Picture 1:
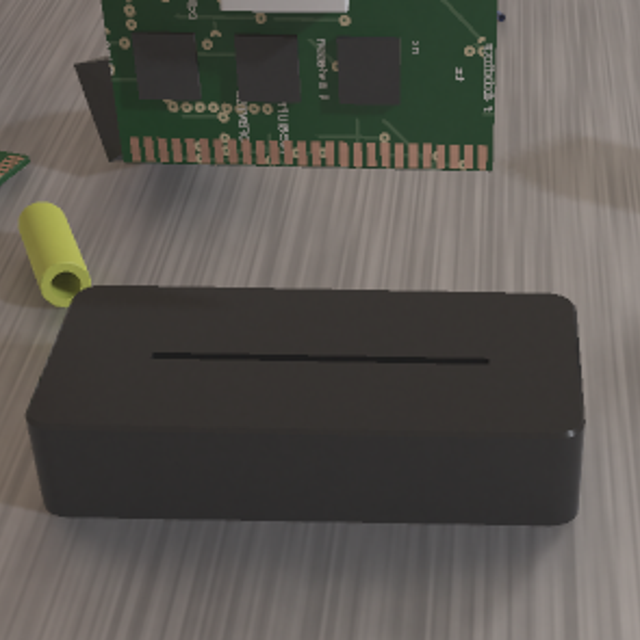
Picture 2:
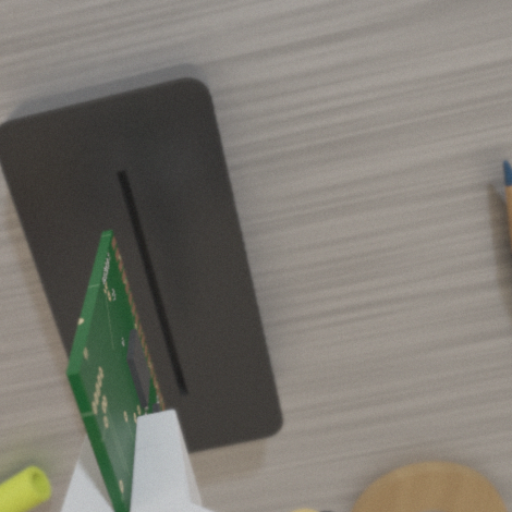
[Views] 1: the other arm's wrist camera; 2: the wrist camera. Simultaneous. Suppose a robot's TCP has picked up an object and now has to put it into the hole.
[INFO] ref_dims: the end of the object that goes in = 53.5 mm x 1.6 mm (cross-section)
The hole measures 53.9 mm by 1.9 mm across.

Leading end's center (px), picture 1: [308, 165]
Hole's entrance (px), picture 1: [320, 358]
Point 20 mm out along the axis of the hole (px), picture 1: [313, 243]
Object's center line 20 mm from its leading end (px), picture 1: [301, 26]
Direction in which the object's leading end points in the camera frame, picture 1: [-0.02, 0.75, 0.67]
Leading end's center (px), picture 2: [149, 370]
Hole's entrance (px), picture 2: [154, 290]
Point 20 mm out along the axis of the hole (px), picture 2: [152, 335]
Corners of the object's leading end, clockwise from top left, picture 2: [103, 235], [113, 233], [188, 486], [180, 487]
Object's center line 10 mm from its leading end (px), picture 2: [147, 402]
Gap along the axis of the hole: 32.4 mm
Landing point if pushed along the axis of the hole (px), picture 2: [154, 290]
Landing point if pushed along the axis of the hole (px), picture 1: [320, 358]
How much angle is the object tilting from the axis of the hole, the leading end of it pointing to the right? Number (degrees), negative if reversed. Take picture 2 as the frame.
0
